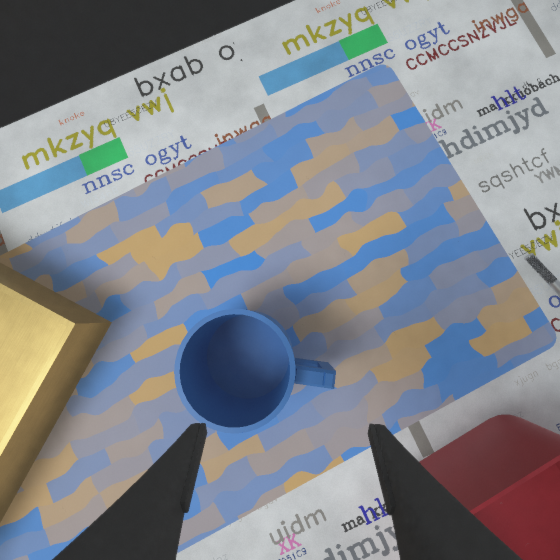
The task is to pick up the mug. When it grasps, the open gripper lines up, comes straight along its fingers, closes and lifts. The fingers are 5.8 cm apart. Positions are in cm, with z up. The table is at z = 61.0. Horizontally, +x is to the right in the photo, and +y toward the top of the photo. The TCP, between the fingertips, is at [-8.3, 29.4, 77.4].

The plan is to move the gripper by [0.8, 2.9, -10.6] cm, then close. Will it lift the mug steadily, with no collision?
Yes

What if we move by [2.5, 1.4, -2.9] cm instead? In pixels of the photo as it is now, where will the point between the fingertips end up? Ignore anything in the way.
[342, 373]

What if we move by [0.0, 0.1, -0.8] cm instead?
[286, 417]
